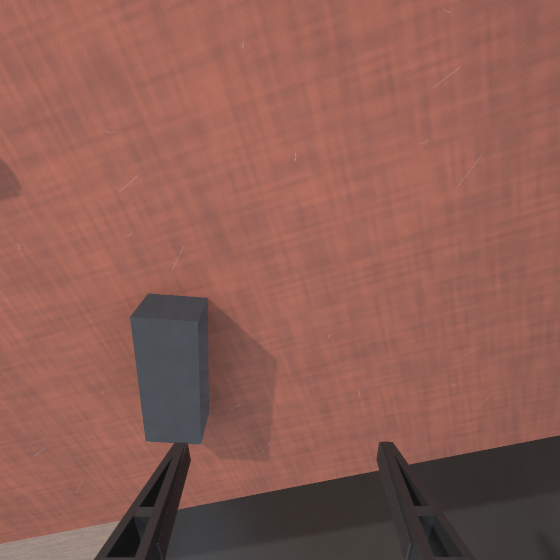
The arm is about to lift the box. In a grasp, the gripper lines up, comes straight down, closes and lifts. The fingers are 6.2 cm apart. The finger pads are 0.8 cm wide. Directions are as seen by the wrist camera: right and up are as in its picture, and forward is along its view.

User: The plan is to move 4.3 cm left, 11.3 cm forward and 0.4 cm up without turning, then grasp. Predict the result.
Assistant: A finger hits the box on the way in.

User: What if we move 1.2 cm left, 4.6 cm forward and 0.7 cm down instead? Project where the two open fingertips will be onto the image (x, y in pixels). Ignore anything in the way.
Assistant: (190, 416) and (324, 416)

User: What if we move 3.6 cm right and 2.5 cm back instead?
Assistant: (304, 500) and (547, 500)

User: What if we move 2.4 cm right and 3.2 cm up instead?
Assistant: (263, 353) and (451, 352)
